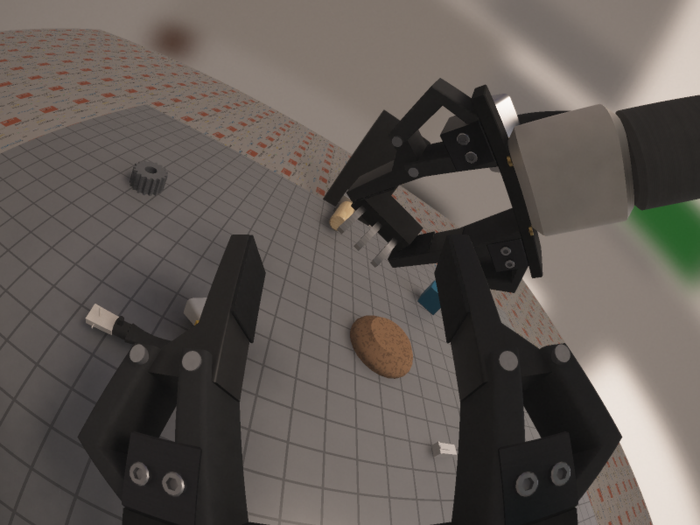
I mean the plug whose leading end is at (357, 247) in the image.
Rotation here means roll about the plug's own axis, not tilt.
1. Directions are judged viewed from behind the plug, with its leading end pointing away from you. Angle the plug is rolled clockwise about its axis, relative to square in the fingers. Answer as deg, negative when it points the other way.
25

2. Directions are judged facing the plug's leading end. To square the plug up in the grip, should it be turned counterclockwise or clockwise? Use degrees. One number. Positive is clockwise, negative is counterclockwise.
25

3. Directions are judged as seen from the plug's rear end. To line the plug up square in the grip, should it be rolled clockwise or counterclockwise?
counterclockwise
